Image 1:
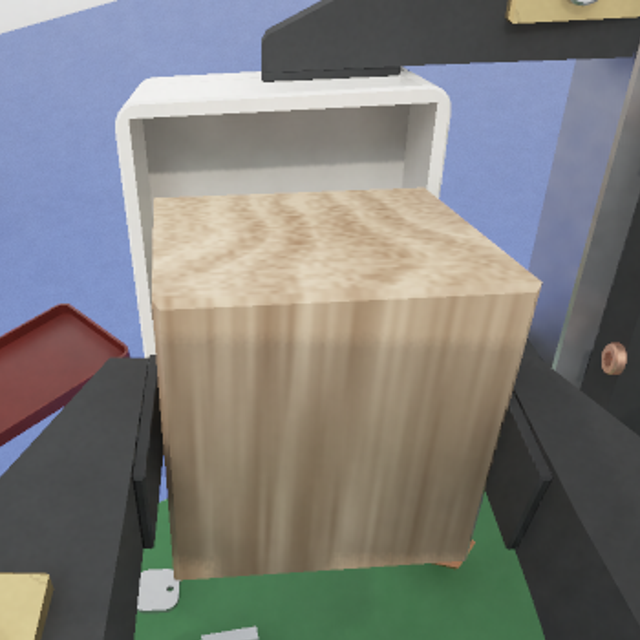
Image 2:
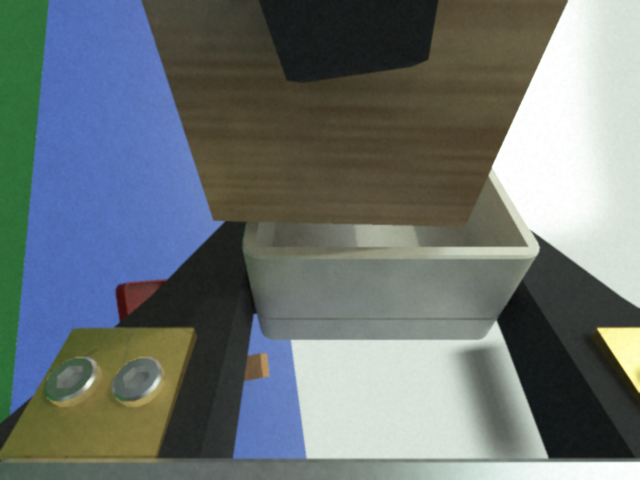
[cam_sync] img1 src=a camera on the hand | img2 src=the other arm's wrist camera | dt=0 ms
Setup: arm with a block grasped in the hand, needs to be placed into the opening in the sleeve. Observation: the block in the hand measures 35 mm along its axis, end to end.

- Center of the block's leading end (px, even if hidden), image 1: (284, 316)
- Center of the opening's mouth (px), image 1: (281, 260)
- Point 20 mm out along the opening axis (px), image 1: (291, 317)
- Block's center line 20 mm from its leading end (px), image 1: (308, 383)
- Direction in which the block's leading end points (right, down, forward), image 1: [-0.07, -0.57, 0.82]
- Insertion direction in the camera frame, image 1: [0.01, -0.58, 0.82]
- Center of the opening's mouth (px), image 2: (376, 168)
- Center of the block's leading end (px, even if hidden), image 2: (338, 151)
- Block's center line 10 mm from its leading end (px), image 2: (340, 98)
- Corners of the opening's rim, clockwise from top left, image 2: (277, 118), (456, 118), (528, 246), (254, 246)
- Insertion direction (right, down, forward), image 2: [0.00, 0.71, 0.71]
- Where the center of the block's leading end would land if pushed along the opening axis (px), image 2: (337, 169)
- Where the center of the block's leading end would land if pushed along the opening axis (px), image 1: (282, 305)
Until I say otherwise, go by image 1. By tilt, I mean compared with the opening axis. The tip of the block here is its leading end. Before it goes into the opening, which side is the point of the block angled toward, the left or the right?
It's angled toward the left.
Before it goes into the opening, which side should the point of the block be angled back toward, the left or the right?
It should be angled back toward the right.
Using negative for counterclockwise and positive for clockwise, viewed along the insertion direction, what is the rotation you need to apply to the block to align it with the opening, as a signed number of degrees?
-2°
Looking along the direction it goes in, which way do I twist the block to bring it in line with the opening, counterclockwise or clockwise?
Twist it 2° counterclockwise.
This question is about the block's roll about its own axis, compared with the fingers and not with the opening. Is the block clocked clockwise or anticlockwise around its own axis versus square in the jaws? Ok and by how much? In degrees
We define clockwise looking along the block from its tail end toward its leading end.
0 deg
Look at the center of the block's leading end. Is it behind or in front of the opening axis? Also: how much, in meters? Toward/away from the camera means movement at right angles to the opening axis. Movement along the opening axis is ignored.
0.0073 m behind
